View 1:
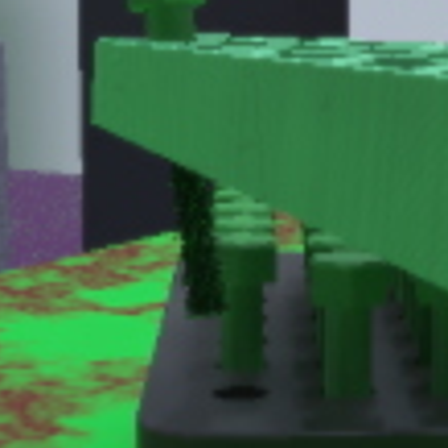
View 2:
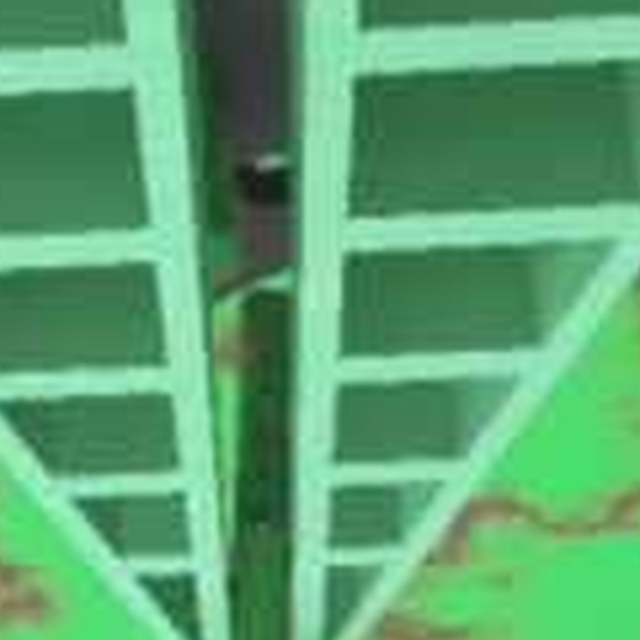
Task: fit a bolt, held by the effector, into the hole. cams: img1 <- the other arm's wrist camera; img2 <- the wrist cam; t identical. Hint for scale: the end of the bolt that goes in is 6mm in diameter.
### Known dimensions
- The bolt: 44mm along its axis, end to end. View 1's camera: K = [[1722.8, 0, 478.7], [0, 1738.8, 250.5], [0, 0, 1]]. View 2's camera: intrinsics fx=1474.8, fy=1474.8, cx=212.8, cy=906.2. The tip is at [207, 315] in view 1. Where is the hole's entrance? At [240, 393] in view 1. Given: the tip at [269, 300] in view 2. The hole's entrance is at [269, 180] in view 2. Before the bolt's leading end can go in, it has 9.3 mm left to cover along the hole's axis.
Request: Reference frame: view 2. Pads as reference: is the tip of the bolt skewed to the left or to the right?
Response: Right
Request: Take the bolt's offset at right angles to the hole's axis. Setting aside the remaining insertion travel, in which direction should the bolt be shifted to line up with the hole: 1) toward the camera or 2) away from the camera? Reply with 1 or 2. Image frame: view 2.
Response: 1
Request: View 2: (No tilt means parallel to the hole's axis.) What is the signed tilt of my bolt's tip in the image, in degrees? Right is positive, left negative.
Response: 2°
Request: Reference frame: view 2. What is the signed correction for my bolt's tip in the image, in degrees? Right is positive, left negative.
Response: -2°
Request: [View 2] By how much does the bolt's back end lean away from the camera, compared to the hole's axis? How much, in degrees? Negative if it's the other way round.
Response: 10
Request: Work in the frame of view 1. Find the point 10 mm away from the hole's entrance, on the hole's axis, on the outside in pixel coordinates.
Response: [240, 313]
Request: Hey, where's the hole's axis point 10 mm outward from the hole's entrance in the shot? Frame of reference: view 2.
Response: [269, 274]
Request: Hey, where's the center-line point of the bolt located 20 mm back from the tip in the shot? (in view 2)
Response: [263, 506]
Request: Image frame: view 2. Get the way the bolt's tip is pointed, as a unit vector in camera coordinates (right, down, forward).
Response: [0.03, -1.00, 0.06]
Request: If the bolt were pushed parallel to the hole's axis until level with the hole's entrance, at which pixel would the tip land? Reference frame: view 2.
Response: [269, 216]
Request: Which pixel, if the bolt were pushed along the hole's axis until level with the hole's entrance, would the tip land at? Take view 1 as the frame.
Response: [208, 388]
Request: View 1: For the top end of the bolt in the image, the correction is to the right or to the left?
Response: right
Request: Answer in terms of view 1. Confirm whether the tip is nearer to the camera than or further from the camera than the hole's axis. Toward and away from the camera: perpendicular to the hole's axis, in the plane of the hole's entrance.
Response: Further
